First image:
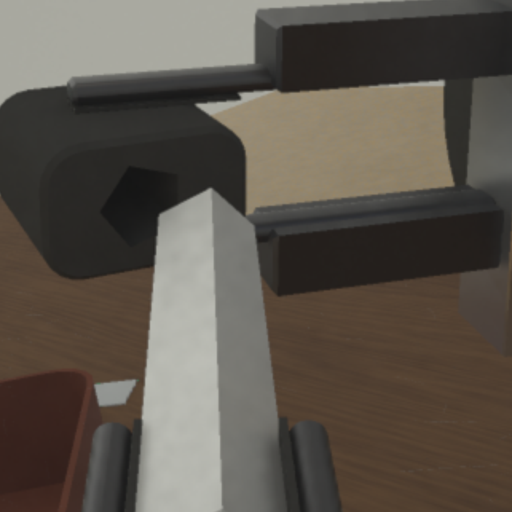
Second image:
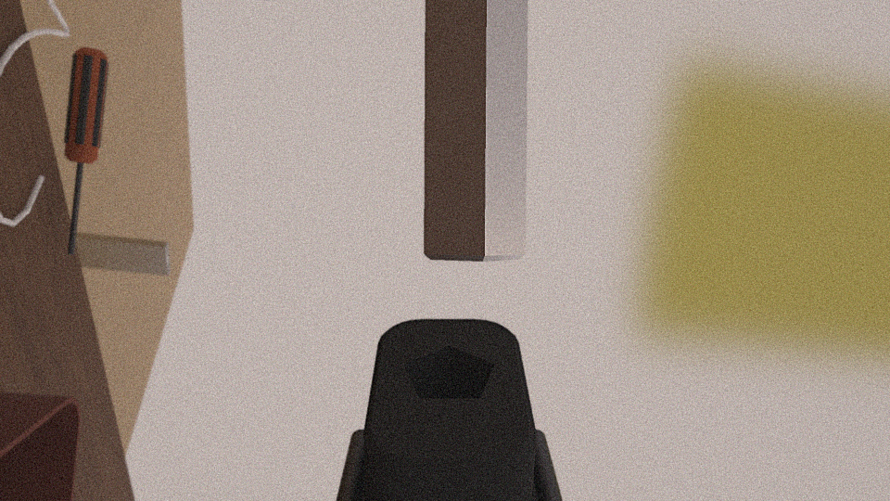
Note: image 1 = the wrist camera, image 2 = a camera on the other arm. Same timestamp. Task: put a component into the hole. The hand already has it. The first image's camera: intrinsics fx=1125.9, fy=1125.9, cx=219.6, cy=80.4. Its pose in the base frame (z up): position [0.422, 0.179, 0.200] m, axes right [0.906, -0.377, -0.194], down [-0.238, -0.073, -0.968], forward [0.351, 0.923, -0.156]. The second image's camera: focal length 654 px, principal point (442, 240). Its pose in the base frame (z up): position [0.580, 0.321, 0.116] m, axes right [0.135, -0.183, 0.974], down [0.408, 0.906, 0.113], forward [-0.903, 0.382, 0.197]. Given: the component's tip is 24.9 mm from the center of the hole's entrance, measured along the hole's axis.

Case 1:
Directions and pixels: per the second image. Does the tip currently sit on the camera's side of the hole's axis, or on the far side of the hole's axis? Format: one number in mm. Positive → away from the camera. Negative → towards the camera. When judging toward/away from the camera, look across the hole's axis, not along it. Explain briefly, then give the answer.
The second image: tip at (471, 259), hole at (449, 373)
The first image: tip at (204, 232), hole at (143, 205)
Let g be the gap along the axis, d the offset away from the second image's camera, and s the offset to the right in the second image
s ≈ 3.7 mm
In the second image it looks 18.7 mm out along the axis: 0.81 g + 0.58 d - 0.01 s = 18.7
In the first image it looks 11.3 mm out along the axis: 0.49 g - 0.58 d - 0.65 s = 11.3
Solving: g = 25.0 mm, d = -2.5 mm
Answer: -2.5

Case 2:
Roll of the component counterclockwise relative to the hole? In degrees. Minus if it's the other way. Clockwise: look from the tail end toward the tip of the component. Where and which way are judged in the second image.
-26

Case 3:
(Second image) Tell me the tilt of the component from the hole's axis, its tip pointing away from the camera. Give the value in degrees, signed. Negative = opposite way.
-23

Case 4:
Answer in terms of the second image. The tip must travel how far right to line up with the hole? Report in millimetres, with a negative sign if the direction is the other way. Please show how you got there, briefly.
Tip at (471, 259), hole at (449, 373)
Gap along the axis ≈ 24.9 mm
Pushed straight in, it lands at (469, 381)
Its miss has a component of 19.8 px right
Scale that way ≈ 5.43 px/mm
Offset = 19.8 / 5.43 = 3.6 mm
Answer: -3.6
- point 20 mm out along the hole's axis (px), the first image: (181, 242)
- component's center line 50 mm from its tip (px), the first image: (207, 377)
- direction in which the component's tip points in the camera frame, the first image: [-0.02, -0.27, 0.96]
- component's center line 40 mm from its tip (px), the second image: (473, 16)
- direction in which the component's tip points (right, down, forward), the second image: [-0.01, 1.00, 0.03]
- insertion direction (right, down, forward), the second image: [0.00, 0.91, 0.41]
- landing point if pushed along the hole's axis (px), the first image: (155, 186)

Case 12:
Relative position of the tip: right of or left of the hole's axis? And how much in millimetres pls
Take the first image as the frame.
right, 2.6 mm
